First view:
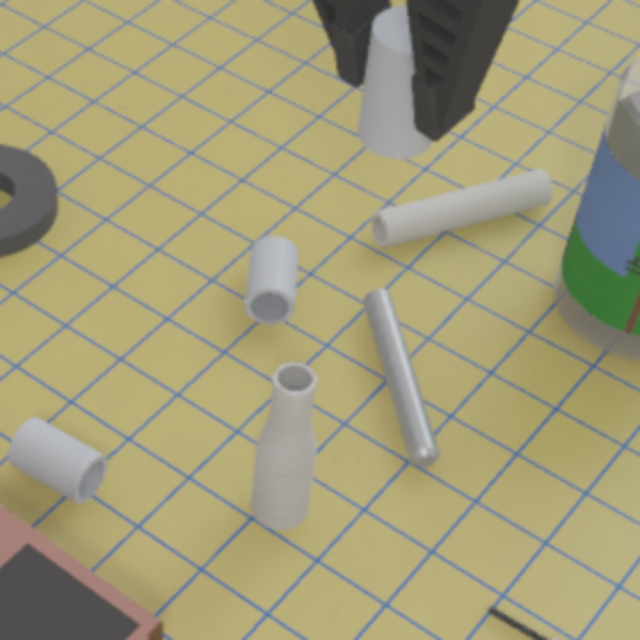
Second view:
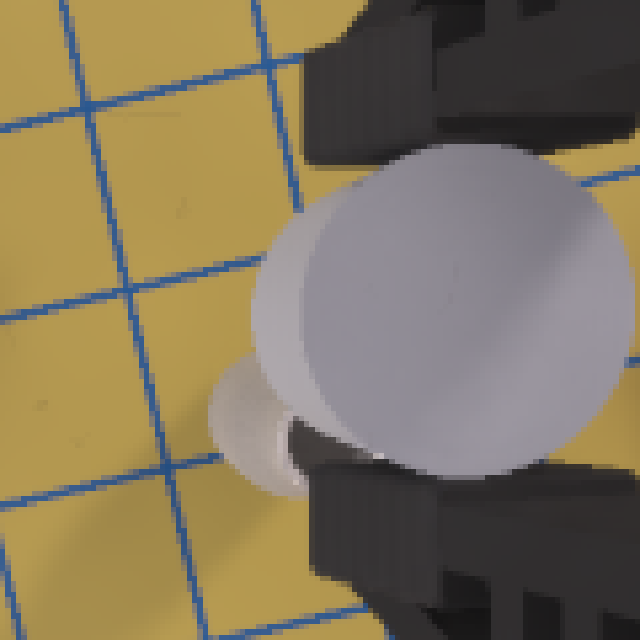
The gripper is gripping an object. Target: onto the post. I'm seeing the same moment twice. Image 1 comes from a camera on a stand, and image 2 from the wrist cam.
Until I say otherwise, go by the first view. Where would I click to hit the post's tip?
x=294, y=378
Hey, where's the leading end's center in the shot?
x=395, y=134
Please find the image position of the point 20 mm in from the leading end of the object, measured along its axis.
x=408, y=58
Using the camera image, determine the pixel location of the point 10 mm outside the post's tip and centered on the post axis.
x=297, y=353
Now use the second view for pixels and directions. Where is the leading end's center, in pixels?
x=383, y=314
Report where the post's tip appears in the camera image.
x=333, y=440
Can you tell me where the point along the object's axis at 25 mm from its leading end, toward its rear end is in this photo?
x=459, y=311
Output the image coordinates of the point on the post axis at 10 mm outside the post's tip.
x=346, y=446
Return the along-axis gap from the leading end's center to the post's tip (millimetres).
88.1 mm
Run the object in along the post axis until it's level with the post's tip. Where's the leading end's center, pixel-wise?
x=253, y=316
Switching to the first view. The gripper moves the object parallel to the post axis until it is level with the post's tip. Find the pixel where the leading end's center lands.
x=350, y=392
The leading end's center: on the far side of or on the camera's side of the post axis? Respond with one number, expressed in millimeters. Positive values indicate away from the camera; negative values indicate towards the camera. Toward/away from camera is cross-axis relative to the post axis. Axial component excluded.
-2.6
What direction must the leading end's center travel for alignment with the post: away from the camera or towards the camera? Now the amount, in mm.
away, 2.6 mm
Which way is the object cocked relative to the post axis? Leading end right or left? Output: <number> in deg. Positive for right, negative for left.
0
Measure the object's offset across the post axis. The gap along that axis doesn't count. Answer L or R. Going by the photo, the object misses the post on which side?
R
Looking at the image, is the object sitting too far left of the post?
No
